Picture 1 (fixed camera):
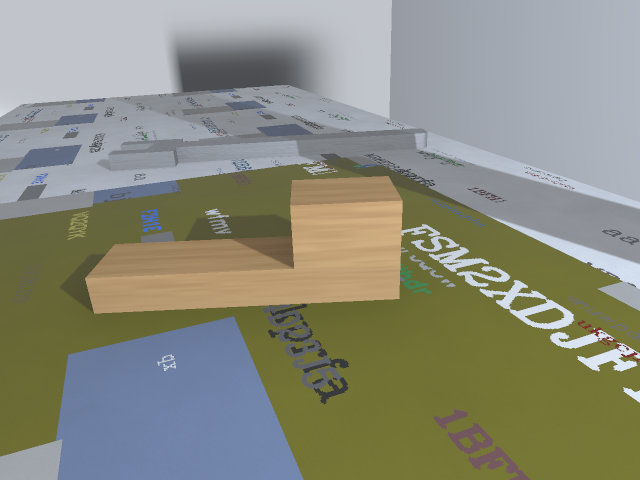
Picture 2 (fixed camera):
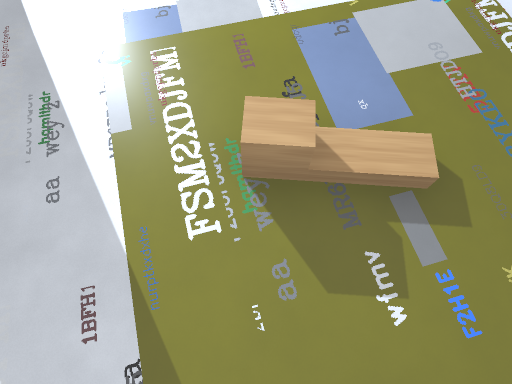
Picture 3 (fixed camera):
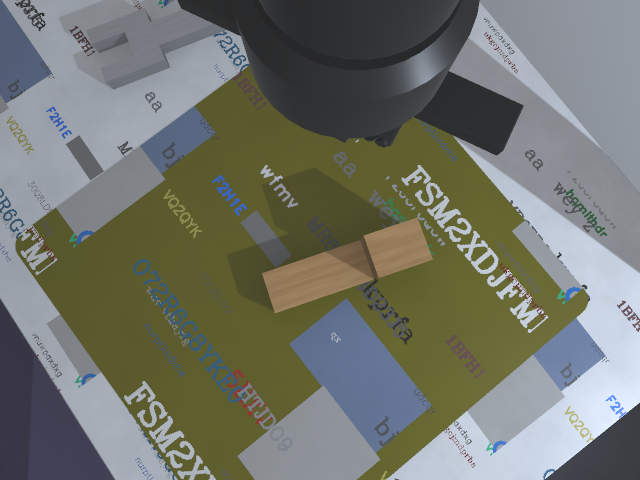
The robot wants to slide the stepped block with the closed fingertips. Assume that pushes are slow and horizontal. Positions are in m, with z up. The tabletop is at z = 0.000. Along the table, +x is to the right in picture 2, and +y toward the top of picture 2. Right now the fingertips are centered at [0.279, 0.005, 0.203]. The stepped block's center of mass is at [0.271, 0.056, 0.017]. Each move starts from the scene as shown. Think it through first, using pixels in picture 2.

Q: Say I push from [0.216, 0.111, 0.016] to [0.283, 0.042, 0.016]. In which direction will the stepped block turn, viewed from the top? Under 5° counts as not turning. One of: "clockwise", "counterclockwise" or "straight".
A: Center of mass: [316, 147]
Path: [238, 86] to [335, 167]
Looking along the push, its line passes 0.001 m right of the center of mass.
The fingertip meets that side 48° from head-on, so it slides along it, and the force ends up right of the center of mass.
That turns it counterclockwise.
Answer: counterclockwise

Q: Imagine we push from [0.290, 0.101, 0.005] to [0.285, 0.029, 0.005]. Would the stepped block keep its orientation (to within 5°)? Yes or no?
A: Center of mass: [316, 147]
Path: [333, 107] to [336, 190]
Looking along the push, its line passes 0.016 m left of the center of mass.
Pushing on the left turns it clockwise.
Answer: No

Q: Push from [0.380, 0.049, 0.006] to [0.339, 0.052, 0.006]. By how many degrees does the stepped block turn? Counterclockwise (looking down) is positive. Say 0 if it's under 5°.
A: Center of mass: [316, 147]
Path: [464, 165] to [407, 162]
The line of the push goes through the center of mass.
That leaves almost no lever to turn it.
Answer: 0
